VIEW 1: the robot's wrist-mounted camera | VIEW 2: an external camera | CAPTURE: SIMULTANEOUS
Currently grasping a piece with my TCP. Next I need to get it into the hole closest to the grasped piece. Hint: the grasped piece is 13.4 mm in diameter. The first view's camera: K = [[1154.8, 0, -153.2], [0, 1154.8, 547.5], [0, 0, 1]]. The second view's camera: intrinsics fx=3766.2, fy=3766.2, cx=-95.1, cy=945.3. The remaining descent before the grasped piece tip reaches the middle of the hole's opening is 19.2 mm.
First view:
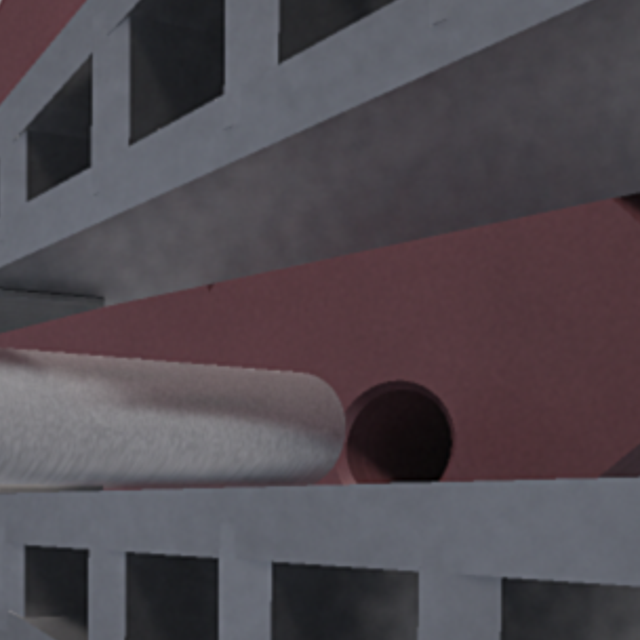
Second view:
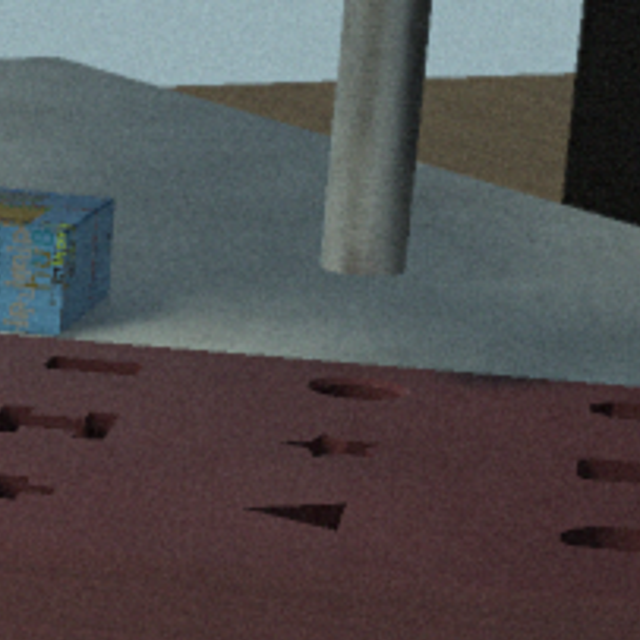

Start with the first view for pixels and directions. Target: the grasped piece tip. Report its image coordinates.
(293, 431)

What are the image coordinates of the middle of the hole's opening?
(391, 446)

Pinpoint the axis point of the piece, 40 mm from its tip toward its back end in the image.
(27, 420)

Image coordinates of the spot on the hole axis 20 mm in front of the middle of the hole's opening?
(287, 440)

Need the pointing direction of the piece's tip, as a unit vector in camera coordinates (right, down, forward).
[0.85, -0.03, 0.52]

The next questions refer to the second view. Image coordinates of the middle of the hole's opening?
(358, 388)

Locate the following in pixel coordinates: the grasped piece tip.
(362, 268)

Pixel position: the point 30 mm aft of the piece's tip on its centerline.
(381, 73)

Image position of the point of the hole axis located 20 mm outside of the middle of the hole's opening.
(369, 262)

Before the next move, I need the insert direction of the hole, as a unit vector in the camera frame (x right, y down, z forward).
[-0.04, 0.93, 0.36]

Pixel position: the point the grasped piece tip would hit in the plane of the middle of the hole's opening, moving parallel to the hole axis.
(352, 388)

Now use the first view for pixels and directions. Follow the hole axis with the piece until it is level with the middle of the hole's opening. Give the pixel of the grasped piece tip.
(393, 437)

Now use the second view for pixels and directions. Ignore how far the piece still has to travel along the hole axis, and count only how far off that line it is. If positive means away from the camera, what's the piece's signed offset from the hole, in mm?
-0.6 mm

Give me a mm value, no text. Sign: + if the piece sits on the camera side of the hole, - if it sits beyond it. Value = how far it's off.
0.6

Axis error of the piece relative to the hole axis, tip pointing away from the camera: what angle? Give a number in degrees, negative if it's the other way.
-0.5

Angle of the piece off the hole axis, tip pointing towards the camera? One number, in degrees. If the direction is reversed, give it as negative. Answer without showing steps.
0.5
